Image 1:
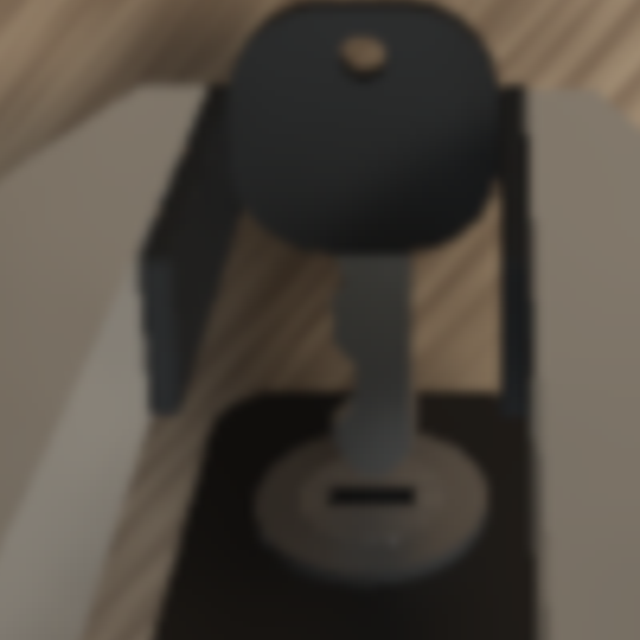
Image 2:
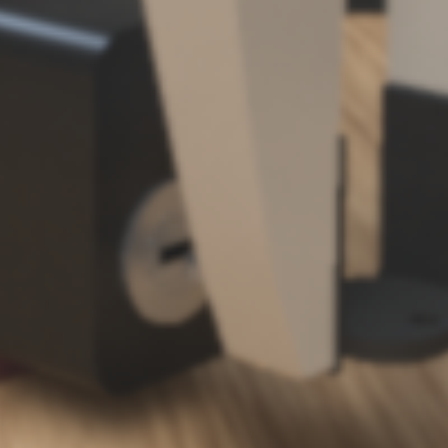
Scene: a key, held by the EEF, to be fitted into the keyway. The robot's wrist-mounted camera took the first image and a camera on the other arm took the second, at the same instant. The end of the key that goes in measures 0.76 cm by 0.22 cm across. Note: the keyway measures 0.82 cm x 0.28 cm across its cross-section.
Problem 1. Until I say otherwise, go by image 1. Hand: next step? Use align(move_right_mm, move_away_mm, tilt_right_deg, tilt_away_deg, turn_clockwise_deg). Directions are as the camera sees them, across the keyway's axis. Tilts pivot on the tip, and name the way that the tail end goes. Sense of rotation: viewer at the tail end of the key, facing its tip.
align(-0.4, -0.7, 0, 0, 0)
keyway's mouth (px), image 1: (371, 496)
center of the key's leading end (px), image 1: (375, 469)
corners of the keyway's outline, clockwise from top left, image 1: (329, 487), (415, 487), (414, 506), (326, 506)
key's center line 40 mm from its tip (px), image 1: (364, 77)
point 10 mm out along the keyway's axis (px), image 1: (369, 406)
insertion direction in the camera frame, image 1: [-0.01, 0.94, 0.35]
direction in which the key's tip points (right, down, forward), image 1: [-0.01, 0.94, 0.35]
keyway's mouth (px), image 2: (179, 250)
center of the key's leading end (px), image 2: (190, 260)
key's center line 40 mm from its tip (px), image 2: (411, 327)
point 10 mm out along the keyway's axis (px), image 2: (230, 266)
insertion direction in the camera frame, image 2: [-0.72, -0.13, 0.68]
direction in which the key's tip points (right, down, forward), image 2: [-0.72, -0.13, 0.68]
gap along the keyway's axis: 2.5 mm
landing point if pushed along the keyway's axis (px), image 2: (177, 256)
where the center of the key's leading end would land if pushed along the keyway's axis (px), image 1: (375, 491)
